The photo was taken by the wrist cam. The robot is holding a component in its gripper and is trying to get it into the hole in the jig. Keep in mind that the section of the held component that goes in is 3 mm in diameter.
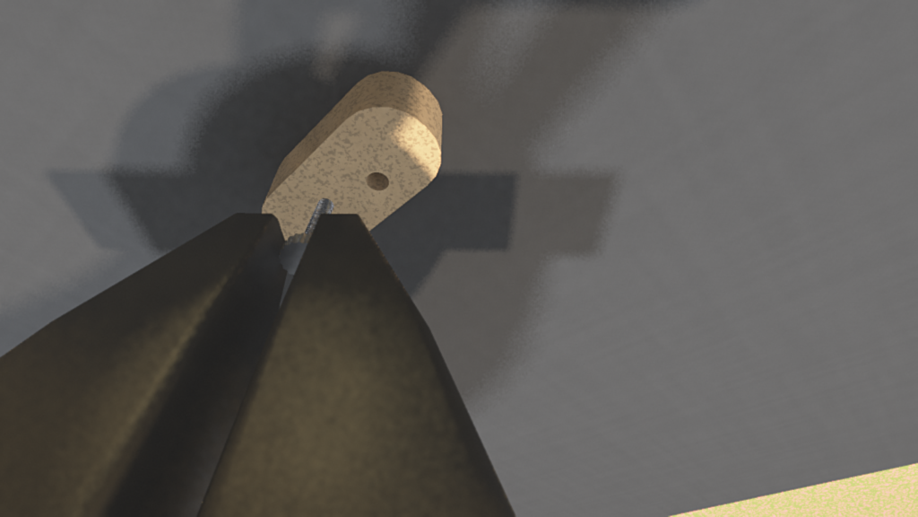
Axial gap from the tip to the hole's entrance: 7.2 mm
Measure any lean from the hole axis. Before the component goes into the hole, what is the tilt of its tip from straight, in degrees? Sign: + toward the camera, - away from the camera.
-10°
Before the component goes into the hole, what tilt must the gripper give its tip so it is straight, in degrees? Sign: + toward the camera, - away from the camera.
+10°
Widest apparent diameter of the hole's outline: 23 px
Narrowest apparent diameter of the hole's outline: 18 px
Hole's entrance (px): (377, 181)
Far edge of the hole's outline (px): (375, 190)
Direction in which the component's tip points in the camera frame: [0.00, -0.58, 0.82]
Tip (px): (326, 204)
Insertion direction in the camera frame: [0.00, -0.72, 0.69]
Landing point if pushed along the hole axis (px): (332, 181)
